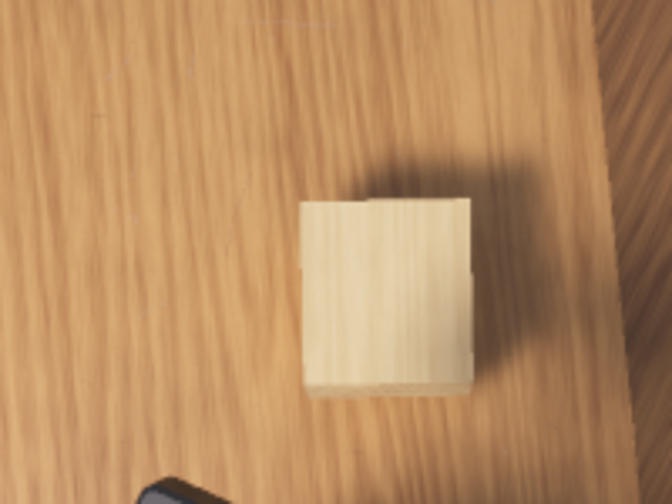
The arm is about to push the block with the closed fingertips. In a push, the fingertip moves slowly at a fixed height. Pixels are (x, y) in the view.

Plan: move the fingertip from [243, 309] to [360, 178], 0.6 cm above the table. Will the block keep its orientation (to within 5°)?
No
